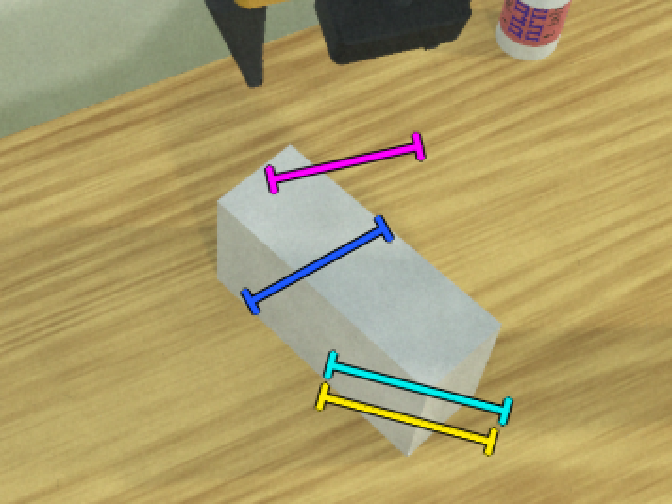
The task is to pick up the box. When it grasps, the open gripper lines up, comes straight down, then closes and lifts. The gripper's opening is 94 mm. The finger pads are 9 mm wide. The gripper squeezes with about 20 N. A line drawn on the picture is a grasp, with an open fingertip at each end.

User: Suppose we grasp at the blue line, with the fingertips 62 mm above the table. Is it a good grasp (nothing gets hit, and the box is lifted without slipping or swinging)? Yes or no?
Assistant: Yes
